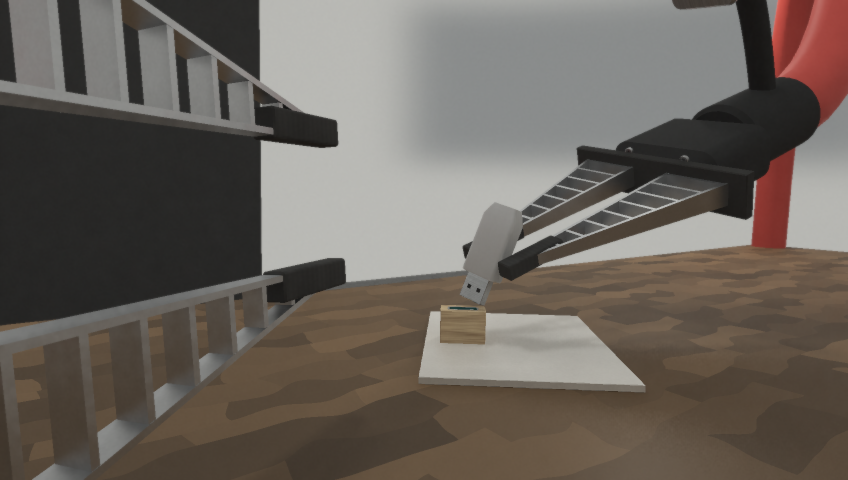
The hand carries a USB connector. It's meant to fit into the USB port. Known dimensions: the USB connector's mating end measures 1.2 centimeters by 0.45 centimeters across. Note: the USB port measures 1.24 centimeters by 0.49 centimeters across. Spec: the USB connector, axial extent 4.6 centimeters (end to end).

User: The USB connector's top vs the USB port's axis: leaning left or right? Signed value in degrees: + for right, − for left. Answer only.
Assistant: +20

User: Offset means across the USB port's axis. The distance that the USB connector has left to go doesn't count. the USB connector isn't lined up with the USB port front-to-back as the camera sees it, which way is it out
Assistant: back, away from the camera

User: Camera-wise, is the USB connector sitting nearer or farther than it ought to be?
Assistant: farther

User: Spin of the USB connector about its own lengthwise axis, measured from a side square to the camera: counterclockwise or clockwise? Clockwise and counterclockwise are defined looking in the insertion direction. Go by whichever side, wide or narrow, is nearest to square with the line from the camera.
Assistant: clockwise

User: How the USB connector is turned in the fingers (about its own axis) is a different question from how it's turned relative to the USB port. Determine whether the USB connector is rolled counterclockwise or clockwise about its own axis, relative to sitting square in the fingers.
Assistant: counterclockwise

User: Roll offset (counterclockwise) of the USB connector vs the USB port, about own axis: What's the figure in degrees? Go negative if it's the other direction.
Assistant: -36

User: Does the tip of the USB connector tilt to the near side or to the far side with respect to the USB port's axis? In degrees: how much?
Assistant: near side, 3 deg

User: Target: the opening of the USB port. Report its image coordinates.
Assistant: [463, 308]

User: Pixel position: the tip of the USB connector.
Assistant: [471, 300]

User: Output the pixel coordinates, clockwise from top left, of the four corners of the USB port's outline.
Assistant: [449, 306], [476, 307], [477, 310], [449, 309]

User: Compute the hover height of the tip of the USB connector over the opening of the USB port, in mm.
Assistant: 3 mm

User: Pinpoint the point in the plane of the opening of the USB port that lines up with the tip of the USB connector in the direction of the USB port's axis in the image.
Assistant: [471, 306]

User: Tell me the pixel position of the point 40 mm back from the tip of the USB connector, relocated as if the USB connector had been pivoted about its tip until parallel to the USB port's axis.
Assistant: [474, 213]
